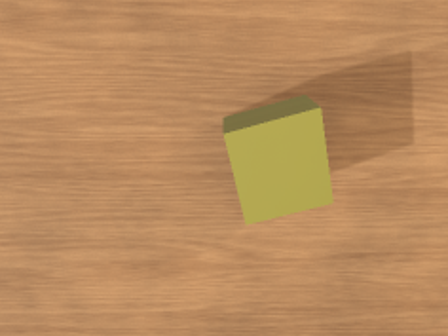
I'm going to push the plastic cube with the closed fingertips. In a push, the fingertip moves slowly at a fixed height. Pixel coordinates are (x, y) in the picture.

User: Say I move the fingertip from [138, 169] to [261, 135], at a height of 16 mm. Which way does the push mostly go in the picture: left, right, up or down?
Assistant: right

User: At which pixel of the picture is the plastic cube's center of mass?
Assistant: [275, 158]

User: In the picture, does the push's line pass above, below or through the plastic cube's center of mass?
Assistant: Above it

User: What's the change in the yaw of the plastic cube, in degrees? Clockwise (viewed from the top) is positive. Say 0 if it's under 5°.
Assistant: 28
